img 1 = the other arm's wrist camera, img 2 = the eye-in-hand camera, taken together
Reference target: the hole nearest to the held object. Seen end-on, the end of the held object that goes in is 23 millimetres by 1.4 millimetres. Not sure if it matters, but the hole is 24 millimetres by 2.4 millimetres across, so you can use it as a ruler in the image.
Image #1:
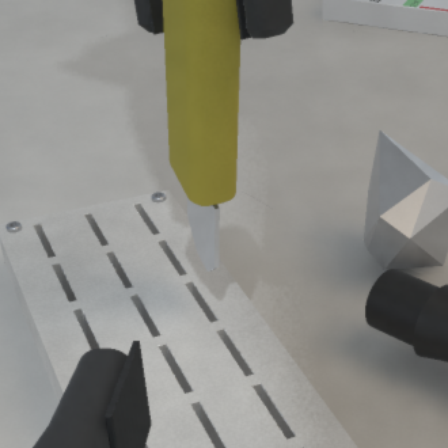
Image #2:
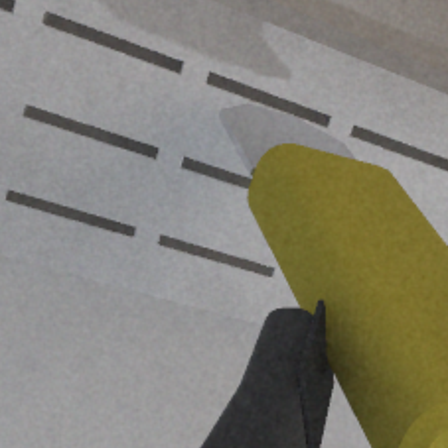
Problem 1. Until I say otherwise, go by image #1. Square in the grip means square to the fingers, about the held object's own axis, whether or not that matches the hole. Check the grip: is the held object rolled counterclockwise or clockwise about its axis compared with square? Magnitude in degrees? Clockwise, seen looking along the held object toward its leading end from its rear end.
clockwise, 28°
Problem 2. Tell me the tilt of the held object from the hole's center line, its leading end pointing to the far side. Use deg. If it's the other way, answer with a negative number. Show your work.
If it were straight, the held object would be seen about 59° from end-on
It's seen about 46° from end-on
Its rear end leans 59 - 46 = 13° to the near side, so its leading end points to the far side
=> 13
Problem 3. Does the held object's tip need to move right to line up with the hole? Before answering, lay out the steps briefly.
Leading end at [203, 261], hole at [201, 301]
Gap along the axis ≈ 13.4 mm
Pushed straight in, it lands at [206, 298]
Its miss has a component of 6.1 px right
Scale that way ≈ 3.26 px/mm
Offset = 6.1 / 3.26 = 1.9 mm
=> no
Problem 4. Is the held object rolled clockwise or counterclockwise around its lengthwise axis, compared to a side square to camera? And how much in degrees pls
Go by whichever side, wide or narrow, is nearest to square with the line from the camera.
counterclockwise, 20°
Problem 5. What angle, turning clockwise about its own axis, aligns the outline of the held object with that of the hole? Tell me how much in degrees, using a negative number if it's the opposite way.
0
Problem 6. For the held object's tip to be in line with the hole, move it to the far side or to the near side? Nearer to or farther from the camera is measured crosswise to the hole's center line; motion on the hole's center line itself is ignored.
near side
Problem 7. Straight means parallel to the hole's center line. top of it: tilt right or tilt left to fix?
left
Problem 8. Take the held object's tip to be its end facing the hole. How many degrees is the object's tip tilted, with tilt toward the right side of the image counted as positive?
-4°
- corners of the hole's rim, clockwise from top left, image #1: [184, 282], [192, 281], [218, 320], [210, 322]
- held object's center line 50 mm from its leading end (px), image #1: [202, 120]
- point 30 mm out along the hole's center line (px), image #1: [191, 213]
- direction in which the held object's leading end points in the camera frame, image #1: [-0.12, 0.59, 0.80]
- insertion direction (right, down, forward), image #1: [-0.01, 0.76, 0.65]
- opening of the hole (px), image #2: [269, 100]
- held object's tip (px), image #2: [272, 112]
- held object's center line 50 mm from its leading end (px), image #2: [361, 251]
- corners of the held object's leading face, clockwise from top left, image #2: [247, 103], [296, 117], [295, 120], [246, 106]
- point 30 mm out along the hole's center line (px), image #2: [272, 156]
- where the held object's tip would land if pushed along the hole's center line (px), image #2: [270, 89]
